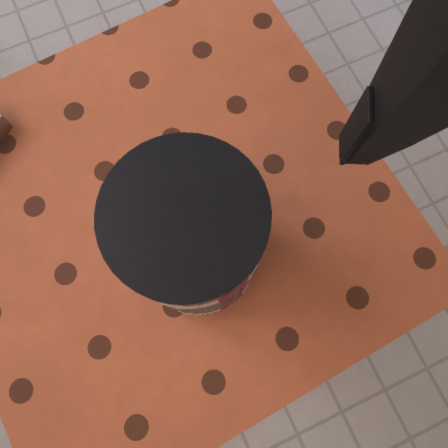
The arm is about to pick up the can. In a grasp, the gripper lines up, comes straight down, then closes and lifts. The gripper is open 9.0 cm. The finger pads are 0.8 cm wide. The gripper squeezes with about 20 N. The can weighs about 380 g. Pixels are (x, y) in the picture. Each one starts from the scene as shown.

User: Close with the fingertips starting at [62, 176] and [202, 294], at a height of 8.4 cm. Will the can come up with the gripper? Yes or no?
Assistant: No

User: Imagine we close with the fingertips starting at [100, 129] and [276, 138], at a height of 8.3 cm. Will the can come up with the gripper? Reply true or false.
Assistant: false

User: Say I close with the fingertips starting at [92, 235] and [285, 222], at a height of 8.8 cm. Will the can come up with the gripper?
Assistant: Yes.
